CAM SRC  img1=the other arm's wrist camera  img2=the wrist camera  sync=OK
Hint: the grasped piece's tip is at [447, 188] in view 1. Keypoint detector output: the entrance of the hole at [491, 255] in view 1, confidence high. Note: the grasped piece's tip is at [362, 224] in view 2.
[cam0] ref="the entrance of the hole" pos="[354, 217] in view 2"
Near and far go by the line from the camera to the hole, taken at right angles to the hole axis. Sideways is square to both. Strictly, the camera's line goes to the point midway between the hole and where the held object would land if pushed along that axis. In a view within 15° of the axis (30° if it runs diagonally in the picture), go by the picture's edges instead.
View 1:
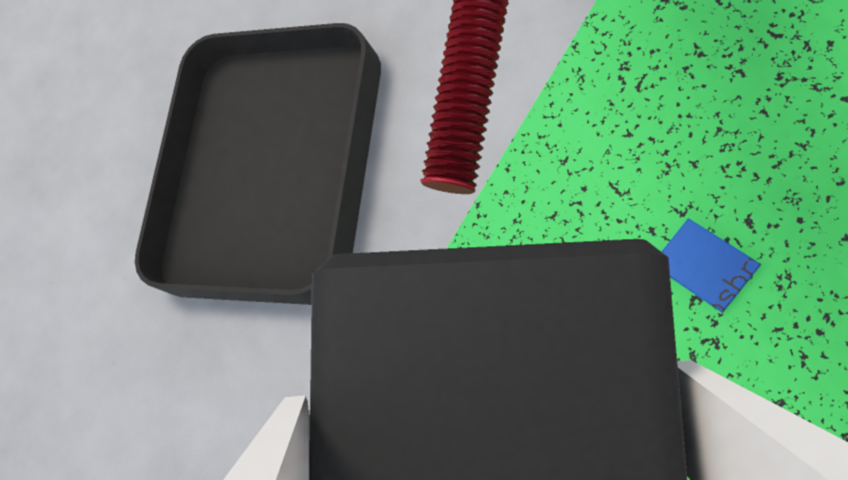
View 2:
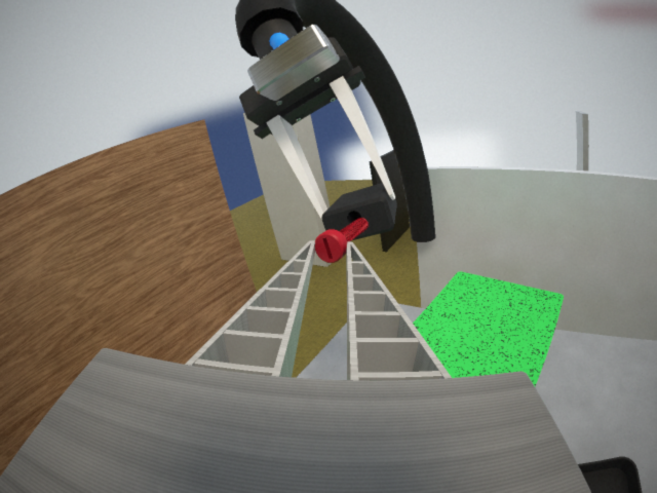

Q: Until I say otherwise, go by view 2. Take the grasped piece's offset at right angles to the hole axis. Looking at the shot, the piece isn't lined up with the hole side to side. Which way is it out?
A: Right
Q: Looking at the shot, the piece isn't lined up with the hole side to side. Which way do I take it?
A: Left
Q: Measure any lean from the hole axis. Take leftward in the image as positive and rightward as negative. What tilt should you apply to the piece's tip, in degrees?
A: 12°
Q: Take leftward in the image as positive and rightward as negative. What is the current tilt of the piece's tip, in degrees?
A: -12°
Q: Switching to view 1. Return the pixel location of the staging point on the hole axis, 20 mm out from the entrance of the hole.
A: [486, 110]
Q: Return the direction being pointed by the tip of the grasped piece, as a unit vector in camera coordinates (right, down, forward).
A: [-0.18, 0.98, -0.09]
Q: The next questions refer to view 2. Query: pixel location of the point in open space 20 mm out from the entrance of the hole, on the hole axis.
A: [348, 227]
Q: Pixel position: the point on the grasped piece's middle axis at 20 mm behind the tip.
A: [349, 233]
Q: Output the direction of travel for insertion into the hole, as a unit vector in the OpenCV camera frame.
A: [0.23, -0.34, 0.91]
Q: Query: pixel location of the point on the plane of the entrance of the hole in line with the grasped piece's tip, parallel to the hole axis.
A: [364, 219]
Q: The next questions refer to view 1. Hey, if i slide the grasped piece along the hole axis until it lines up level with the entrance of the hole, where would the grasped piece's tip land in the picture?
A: [449, 261]
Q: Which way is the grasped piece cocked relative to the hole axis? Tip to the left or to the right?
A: Left
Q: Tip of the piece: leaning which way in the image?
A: Left
